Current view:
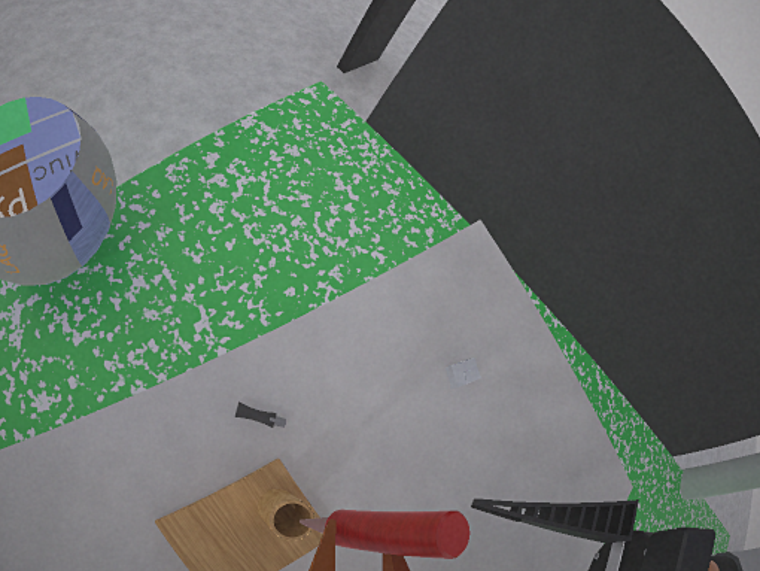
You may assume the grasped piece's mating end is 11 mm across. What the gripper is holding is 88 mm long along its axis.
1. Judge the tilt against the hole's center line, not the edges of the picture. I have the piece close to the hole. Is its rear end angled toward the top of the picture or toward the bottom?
Top
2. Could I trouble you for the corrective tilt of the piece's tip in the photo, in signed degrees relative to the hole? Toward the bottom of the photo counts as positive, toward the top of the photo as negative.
-7°
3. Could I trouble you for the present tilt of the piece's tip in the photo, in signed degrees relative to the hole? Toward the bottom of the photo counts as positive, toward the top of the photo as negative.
+7°
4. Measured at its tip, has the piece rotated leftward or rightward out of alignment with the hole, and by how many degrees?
Leftward, 16°
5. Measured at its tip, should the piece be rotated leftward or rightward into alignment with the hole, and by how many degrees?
Rightward, 16°
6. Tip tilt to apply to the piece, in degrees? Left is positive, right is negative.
-16°
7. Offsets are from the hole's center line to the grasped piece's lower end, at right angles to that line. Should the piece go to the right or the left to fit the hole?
It should go to the left.
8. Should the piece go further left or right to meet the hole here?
left
